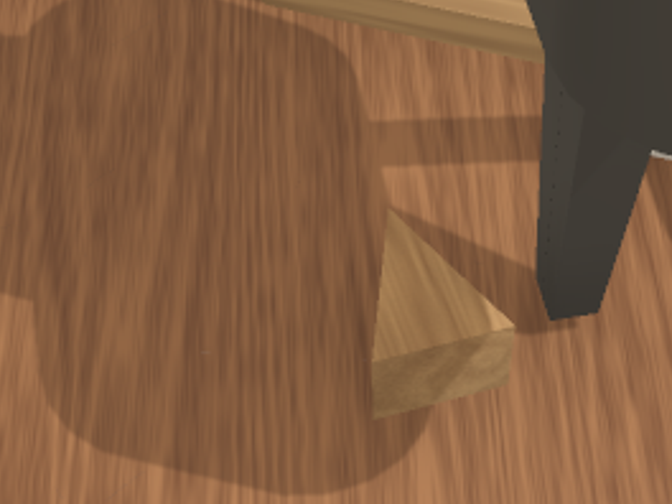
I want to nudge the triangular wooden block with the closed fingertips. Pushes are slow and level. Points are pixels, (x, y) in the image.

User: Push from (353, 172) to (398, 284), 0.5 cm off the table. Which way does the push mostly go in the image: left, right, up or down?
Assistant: down

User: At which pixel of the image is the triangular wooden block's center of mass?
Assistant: (423, 327)

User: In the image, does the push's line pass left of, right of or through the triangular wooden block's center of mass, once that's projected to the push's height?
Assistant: Through it

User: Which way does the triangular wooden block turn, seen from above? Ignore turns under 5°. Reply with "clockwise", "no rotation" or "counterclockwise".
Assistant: no rotation
